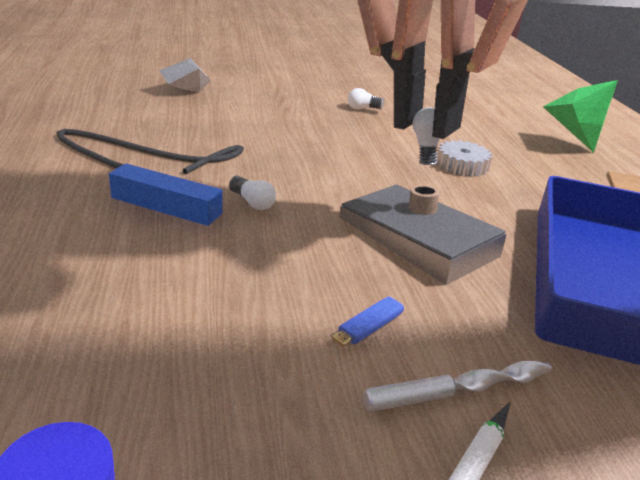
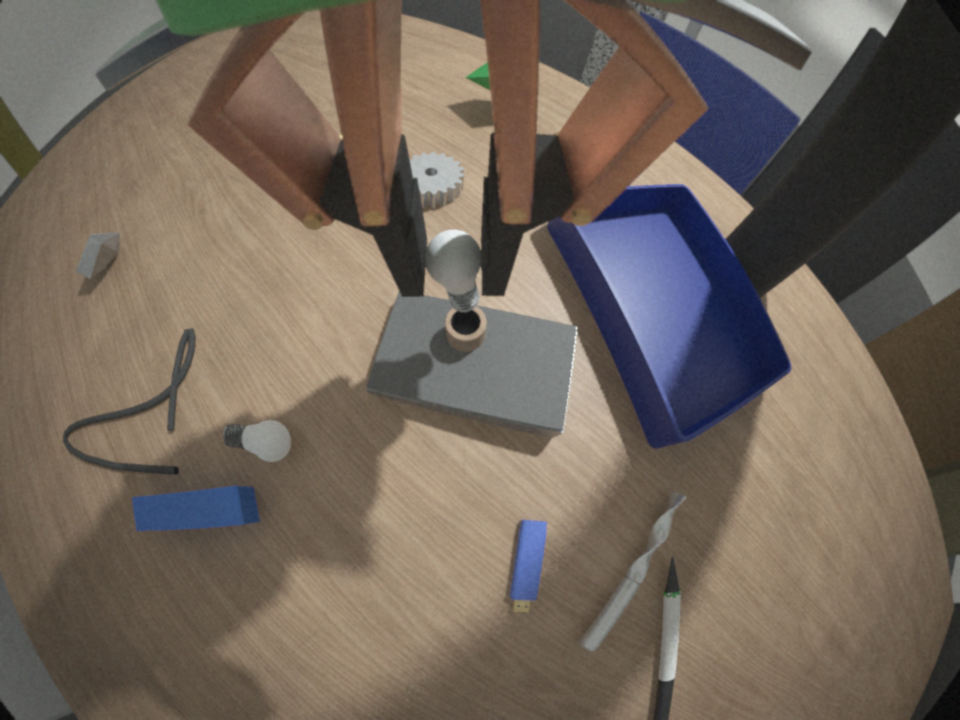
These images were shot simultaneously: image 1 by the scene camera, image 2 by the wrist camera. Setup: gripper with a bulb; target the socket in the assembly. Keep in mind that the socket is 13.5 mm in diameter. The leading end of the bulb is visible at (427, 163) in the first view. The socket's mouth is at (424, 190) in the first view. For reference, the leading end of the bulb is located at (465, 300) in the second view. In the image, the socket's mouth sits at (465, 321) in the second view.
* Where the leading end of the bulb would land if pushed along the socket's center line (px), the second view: (465, 321)
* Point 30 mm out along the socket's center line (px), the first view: (429, 146)
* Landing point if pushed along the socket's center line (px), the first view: (424, 190)
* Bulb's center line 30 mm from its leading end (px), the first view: (428, 115)
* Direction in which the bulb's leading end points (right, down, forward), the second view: [0.16, 0.47, 0.87]
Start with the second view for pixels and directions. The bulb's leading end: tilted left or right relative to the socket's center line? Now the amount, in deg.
Right, 9°
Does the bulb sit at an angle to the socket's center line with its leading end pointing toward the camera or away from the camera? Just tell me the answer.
Toward
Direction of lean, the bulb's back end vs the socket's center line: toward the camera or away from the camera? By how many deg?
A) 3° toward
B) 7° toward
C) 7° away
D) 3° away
C
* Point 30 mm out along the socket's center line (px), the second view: (464, 285)
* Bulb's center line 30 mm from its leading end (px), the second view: (450, 248)
